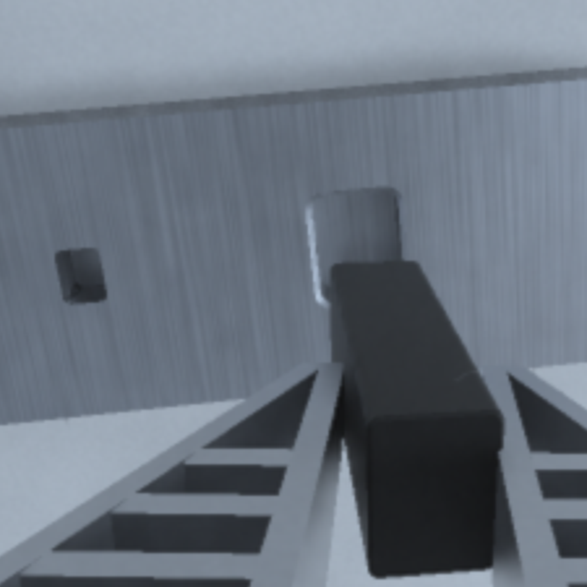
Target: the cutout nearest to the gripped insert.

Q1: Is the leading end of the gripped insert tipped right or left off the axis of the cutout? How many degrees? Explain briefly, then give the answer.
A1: Leading end at [375, 319]
30 mm back along its center line: [425, 468]
If it were straight, that would be at [405, 471]
The difference has a component of 20.0 px right
At about 14.93 px/mm, that's 20.0 / 14.93 = 1.3 mm
Its tail end leans asin(1.3 / 30) = 2° that way, so its leading end points left
=> Left, 2°
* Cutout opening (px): [359, 249]
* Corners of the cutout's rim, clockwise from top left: [310, 198], [397, 190], [405, 297], [321, 306]
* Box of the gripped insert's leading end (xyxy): [328, 259, 420, 378]
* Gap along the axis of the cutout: 24.9 mm
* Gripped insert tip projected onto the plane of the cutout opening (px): [361, 249]
